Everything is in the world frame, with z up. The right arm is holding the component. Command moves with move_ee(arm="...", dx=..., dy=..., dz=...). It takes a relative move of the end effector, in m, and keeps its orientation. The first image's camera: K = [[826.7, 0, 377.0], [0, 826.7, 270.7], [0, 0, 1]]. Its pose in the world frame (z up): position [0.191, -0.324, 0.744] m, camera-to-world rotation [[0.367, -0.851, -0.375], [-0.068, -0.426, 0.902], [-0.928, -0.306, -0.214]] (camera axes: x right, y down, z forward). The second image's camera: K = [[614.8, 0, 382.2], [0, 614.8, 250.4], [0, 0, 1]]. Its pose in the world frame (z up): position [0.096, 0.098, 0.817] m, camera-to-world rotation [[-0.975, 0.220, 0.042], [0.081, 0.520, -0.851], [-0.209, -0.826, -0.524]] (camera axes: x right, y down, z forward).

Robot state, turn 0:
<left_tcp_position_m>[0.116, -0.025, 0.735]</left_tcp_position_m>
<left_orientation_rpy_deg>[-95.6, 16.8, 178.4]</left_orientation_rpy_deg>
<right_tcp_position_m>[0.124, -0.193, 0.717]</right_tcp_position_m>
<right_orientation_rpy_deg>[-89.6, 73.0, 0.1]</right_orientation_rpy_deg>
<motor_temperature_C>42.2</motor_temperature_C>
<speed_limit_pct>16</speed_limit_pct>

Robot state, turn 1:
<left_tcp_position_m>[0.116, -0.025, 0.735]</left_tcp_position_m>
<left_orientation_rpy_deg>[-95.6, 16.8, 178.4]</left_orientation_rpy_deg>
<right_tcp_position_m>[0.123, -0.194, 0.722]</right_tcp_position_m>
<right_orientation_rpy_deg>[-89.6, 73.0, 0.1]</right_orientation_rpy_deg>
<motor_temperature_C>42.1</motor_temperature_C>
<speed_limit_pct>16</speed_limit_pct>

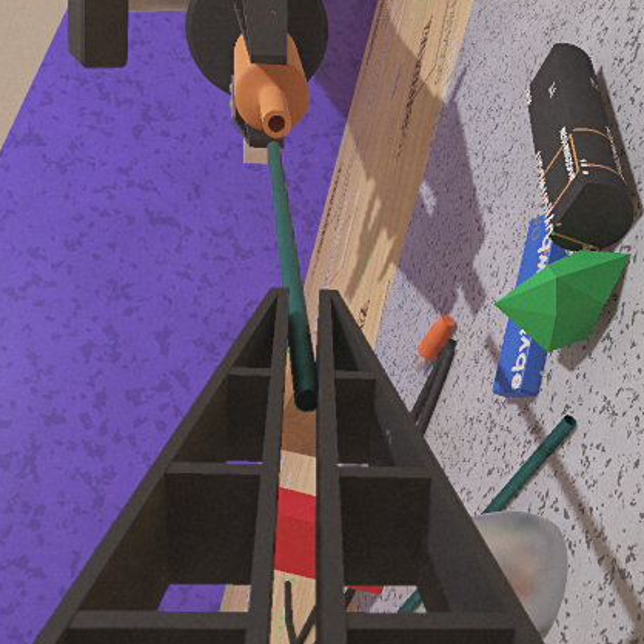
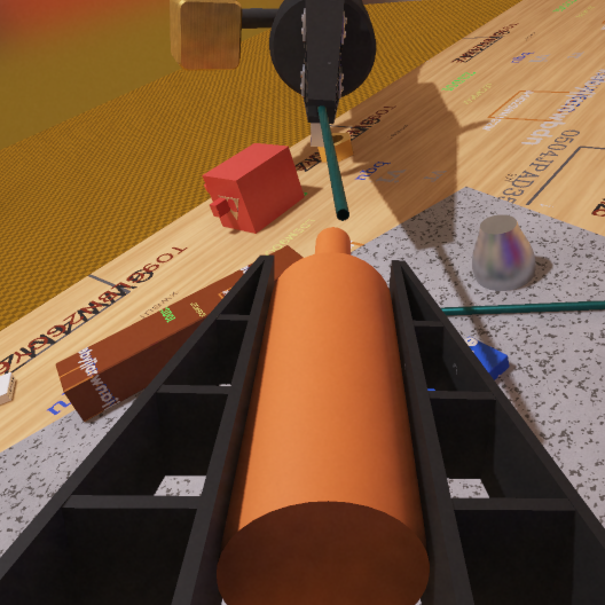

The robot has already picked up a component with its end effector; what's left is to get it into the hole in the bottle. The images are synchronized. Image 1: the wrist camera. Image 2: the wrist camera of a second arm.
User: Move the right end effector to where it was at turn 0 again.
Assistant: move_ee(arm="right", dx=0.001, dy=0.001, dz=-0.005)

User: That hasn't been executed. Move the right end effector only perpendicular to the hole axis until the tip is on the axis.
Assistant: move_ee(arm="right", dx=0.003, dy=0.000, dz=-0.001)
